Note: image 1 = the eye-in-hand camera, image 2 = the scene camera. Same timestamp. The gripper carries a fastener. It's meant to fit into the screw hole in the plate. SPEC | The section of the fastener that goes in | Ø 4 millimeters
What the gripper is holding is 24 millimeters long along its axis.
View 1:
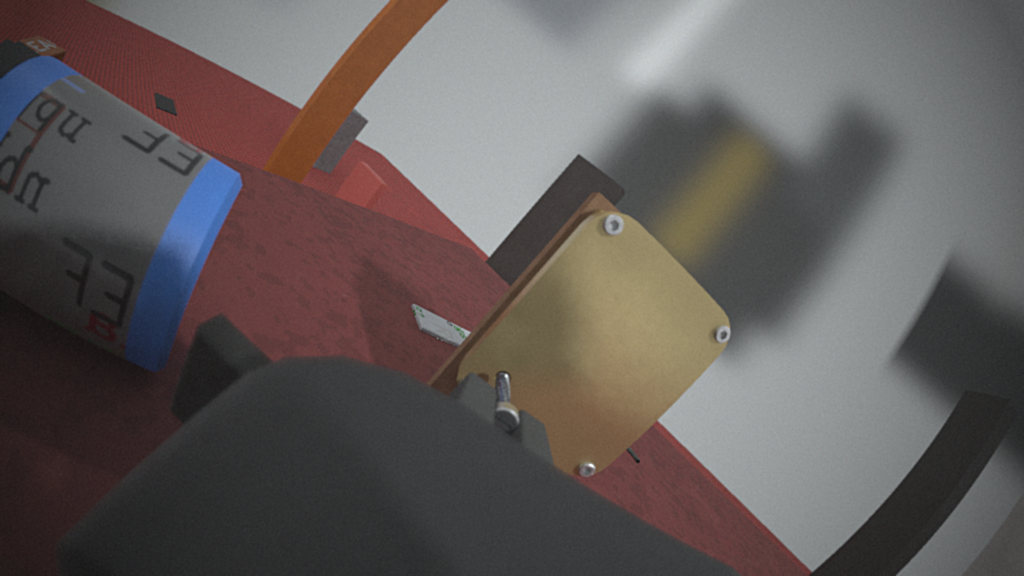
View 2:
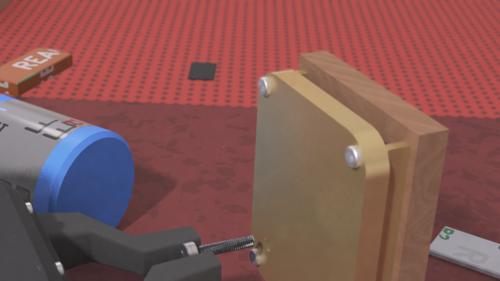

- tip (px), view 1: (502, 379)
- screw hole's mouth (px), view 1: (502, 378)
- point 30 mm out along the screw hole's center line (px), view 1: (501, 434)
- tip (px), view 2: (252, 240)
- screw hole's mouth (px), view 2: (267, 244)
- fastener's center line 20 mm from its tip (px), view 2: (196, 252)
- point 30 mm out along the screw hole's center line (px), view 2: (182, 264)
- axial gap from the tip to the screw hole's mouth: 4.8 mm
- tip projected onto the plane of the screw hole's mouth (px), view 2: (265, 237)
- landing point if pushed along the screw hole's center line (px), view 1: (502, 371)

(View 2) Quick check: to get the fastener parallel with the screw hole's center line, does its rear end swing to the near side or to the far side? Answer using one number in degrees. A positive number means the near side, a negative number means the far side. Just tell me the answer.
-1

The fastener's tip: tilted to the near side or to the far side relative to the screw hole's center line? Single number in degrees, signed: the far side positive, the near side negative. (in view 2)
1

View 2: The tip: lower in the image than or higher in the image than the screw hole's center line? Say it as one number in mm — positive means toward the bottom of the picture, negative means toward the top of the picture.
-2.1

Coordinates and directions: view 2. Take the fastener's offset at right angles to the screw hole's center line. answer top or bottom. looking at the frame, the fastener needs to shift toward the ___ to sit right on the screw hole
bottom

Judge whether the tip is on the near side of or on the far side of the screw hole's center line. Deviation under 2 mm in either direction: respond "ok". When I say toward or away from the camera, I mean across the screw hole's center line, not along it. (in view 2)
ok
